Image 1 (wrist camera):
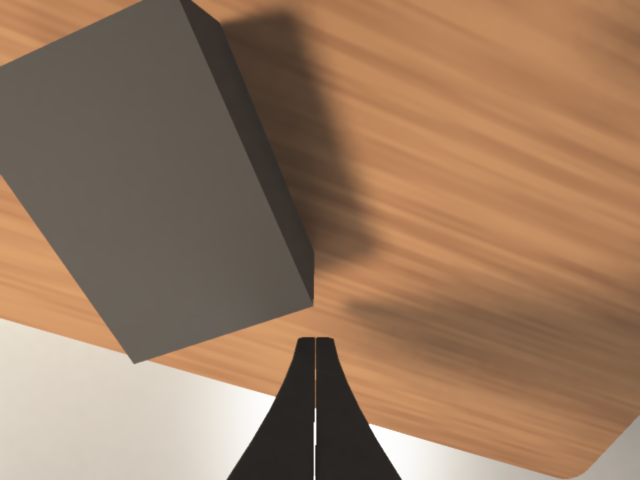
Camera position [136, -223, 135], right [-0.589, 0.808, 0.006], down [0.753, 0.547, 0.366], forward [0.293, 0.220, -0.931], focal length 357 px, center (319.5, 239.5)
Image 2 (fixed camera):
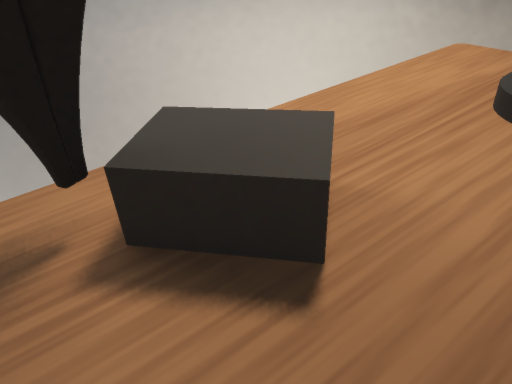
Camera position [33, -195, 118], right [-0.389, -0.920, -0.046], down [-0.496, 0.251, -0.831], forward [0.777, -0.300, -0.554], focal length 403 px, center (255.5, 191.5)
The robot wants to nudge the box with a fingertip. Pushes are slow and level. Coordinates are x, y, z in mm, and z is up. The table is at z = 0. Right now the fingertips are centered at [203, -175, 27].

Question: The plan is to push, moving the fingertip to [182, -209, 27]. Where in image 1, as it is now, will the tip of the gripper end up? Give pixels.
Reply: [270, 249]

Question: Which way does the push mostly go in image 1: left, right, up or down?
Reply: up

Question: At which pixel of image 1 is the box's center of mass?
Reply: [176, 193]

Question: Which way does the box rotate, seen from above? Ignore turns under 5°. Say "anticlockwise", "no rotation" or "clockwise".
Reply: anticlockwise

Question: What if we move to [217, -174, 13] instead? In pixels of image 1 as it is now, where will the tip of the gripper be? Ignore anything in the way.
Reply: [297, 343]

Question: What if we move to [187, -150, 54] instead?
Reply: [416, 403]

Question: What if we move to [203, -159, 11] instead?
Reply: [347, 335]
